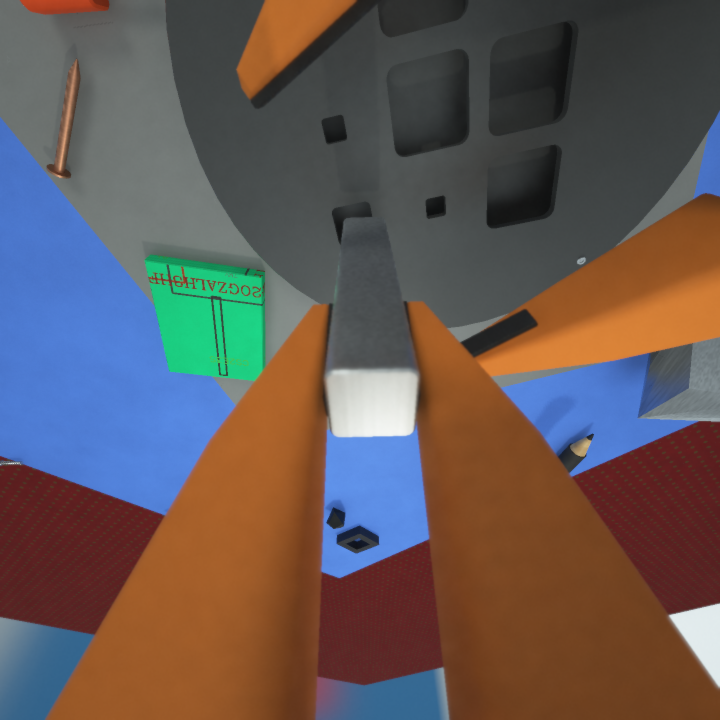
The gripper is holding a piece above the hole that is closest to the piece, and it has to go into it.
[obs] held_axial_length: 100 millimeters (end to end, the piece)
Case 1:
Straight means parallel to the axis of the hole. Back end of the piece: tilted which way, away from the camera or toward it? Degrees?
Toward the camera, 3°
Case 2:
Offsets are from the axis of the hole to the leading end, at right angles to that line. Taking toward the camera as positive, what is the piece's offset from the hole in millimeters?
0.9 mm
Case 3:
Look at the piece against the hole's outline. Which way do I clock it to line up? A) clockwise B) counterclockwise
B
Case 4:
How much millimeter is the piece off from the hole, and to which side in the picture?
4.5 mm to the right
